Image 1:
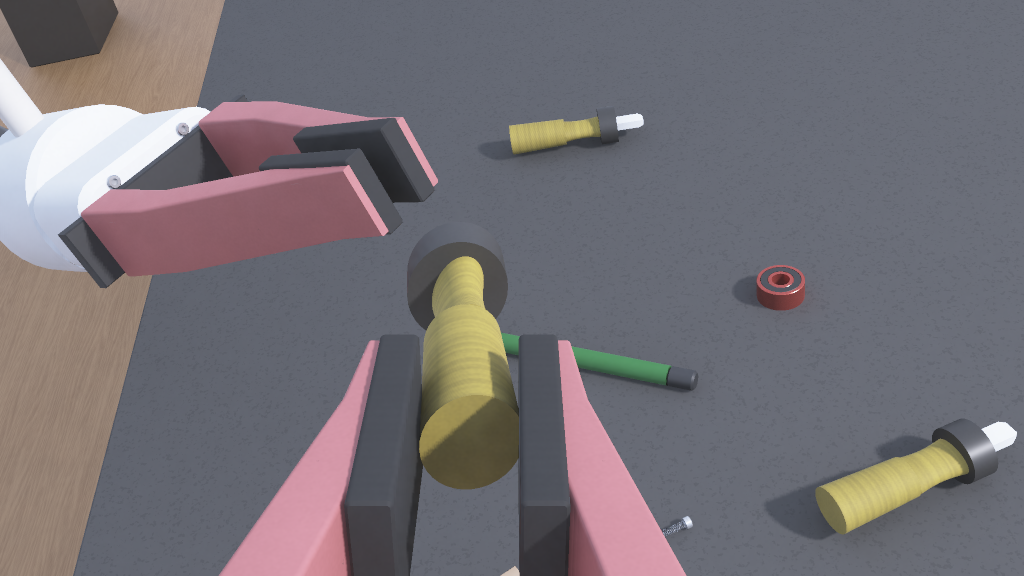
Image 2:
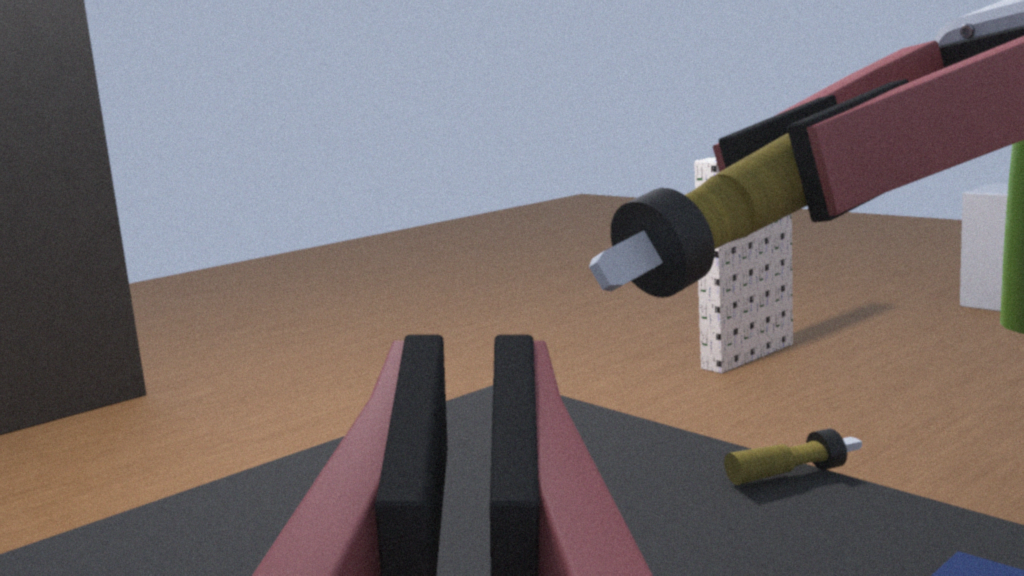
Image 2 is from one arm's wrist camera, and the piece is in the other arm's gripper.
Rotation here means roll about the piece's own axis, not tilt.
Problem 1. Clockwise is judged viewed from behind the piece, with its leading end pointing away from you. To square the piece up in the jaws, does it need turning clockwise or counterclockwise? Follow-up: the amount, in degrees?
Counterclockwise, 19 degrees

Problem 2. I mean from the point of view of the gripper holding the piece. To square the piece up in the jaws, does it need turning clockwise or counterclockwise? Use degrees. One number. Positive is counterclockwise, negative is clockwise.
19

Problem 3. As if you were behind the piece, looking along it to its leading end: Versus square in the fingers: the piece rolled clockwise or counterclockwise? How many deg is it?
Clockwise, 19 degrees

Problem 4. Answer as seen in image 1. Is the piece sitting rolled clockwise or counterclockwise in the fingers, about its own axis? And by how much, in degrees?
Clockwise, 19 degrees
